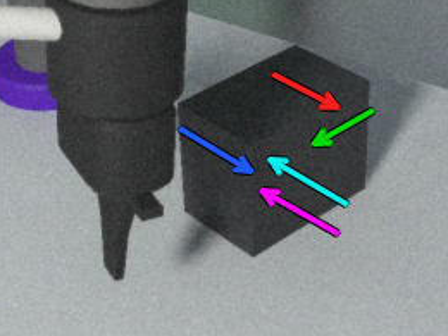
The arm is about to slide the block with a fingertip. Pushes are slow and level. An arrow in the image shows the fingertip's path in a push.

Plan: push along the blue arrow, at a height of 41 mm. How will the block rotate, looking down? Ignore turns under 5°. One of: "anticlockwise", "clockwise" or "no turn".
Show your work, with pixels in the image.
The push goes from (181, 129) to (250, 170).
In the image, it goes mostly right.
The center of mass is at (274, 147).
The push's line passes below the center of mass.
Pushing right, below the center of mass, turns it counterclockwise.
Answer: anticlockwise
